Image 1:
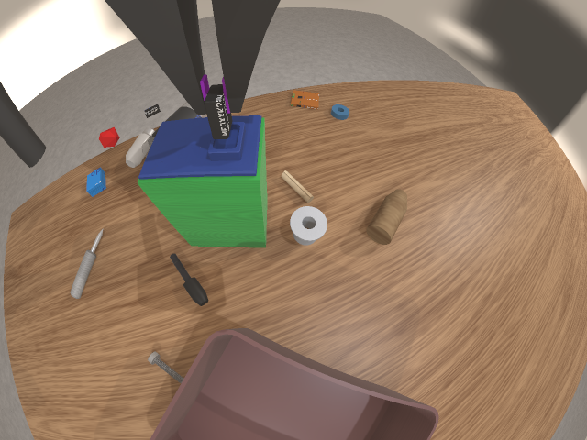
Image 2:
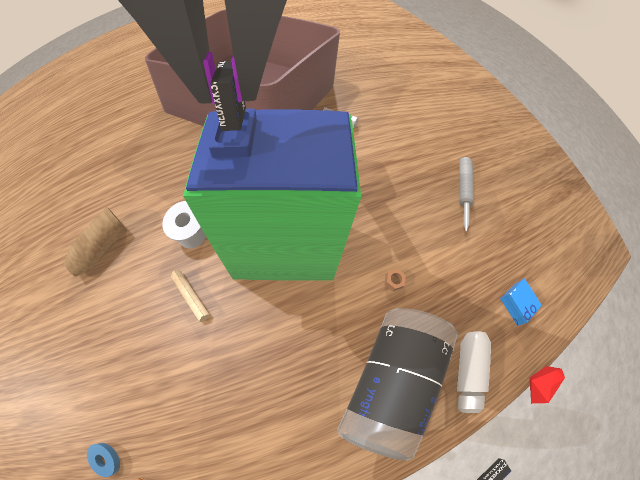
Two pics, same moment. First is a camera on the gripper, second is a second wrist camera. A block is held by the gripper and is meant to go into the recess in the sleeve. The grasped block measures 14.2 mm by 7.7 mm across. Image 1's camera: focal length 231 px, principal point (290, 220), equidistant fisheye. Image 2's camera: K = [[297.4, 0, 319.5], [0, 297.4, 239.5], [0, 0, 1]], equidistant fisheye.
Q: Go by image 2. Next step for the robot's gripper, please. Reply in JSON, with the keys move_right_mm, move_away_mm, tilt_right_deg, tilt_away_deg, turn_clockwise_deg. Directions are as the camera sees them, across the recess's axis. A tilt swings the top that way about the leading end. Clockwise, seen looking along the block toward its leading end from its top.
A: {"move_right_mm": -1.2, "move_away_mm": 0.6, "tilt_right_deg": 0, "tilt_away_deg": 0, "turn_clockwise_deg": 0}
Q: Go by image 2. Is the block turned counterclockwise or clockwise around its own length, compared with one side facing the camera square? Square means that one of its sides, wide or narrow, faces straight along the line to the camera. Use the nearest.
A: Clockwise
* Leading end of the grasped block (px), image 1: (223, 129)
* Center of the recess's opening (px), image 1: (226, 136)
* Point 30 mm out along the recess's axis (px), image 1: (217, 86)
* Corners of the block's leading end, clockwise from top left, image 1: (218, 121), (232, 120), (228, 139), (212, 140)
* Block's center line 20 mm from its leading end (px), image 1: (216, 97)
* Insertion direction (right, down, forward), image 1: [-0.07, 0.43, 0.90]
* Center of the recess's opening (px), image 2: (232, 126)
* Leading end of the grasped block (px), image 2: (234, 119)
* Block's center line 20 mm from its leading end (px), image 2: (226, 76)
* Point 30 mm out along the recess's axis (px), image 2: (220, 62)
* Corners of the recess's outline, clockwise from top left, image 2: (222, 112), (250, 111), (244, 142), (213, 143)
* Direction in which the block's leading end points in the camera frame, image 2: [-0.07, 0.44, 0.90]
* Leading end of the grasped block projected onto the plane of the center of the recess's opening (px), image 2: (235, 126)
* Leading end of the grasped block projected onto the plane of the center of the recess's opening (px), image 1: (224, 135)
